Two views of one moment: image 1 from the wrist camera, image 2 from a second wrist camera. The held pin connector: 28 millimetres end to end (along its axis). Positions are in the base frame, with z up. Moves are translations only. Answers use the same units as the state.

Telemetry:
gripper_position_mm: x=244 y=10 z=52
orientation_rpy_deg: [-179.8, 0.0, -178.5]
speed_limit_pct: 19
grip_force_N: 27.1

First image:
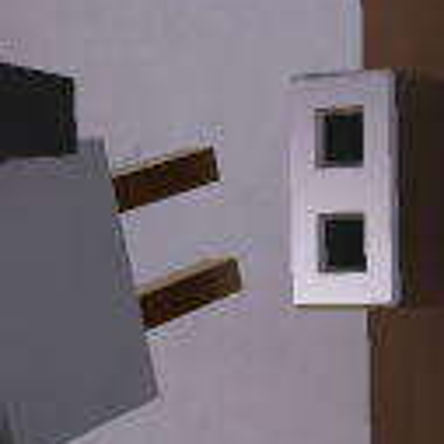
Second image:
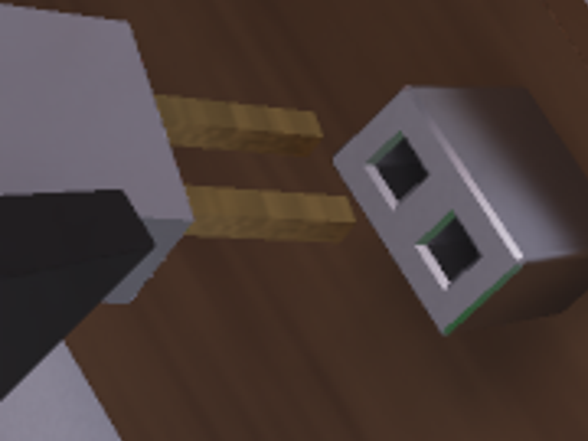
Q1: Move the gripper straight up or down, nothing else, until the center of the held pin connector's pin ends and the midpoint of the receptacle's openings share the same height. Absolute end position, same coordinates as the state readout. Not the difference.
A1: x=244 y=10 z=41

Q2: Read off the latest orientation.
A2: [-179.8, 0.0, -178.5]
